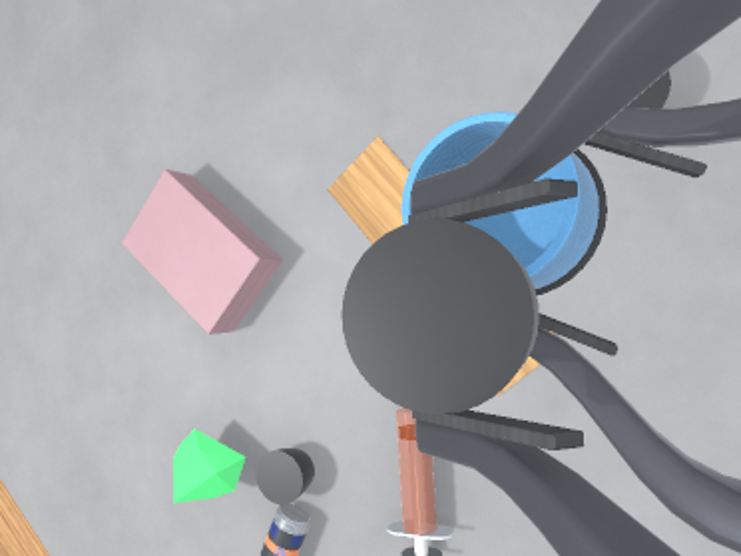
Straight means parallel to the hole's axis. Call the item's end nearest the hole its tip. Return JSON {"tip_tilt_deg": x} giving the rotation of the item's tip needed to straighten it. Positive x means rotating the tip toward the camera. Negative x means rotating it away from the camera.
{"tip_tilt_deg": 4.3}
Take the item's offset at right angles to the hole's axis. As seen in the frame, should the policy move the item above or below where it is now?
Above
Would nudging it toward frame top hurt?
No
